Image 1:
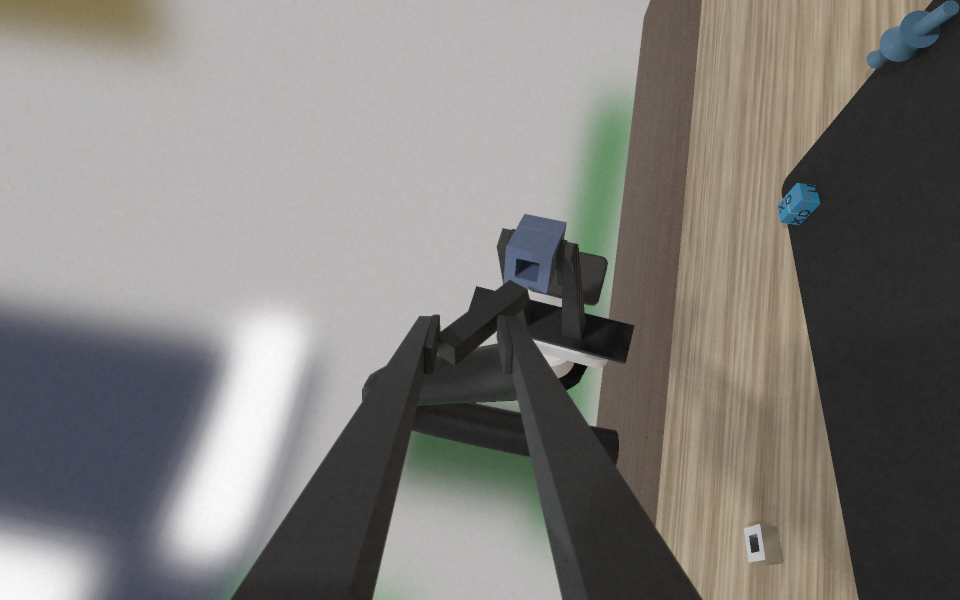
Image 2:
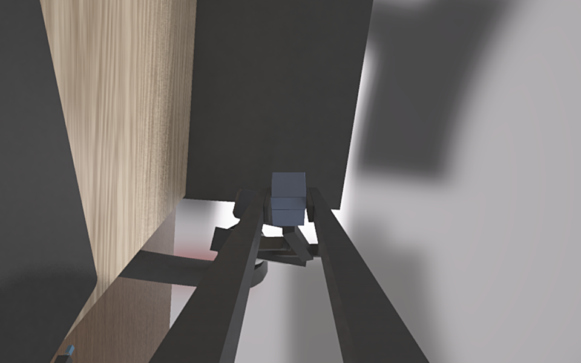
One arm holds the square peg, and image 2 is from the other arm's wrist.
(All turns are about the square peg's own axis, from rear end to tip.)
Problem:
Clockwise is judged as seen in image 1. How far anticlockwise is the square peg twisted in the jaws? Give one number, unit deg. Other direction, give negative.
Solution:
-0.1
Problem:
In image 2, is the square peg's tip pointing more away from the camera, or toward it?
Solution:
toward
